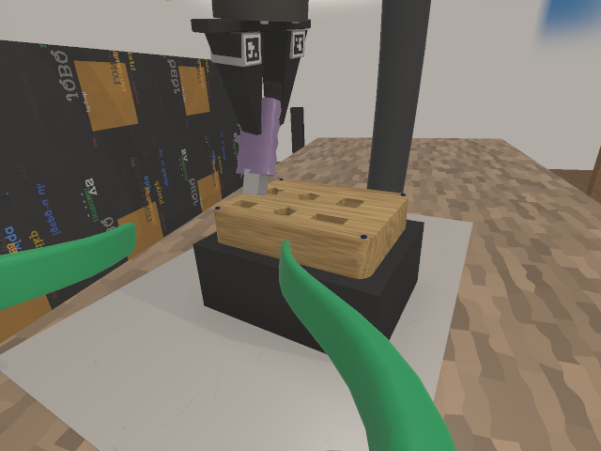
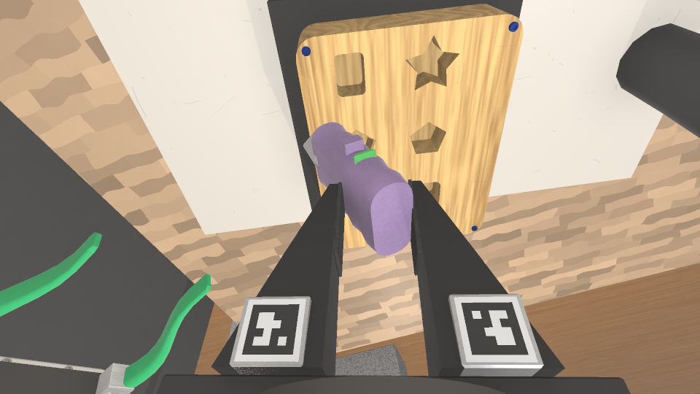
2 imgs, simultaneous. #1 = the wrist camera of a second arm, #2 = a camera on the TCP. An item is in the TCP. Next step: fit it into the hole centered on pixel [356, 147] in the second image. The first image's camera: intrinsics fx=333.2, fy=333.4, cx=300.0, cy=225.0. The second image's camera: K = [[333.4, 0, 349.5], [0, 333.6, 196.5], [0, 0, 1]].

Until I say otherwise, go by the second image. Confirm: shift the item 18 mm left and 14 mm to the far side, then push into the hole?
Not yet. That move goes the wrong way. Swing the item's tail end 21° left and 4° to the far side, pivoting on its leading end. Move the item 18 mm right and 14 mm to the far side. Then guide it straight in.
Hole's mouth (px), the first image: (284, 210)
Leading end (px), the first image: (253, 194)
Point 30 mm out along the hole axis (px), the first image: (281, 173)
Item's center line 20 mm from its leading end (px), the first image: (255, 168)
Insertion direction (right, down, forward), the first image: [0.04, 0.92, 0.39]
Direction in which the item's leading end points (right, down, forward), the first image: [-0.09, 0.99, 0.06]
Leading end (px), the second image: (320, 143)
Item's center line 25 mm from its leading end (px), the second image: (340, 165)
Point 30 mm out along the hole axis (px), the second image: (362, 178)
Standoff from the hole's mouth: 17 mm
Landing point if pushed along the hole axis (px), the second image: (320, 128)
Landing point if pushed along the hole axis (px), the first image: (255, 215)
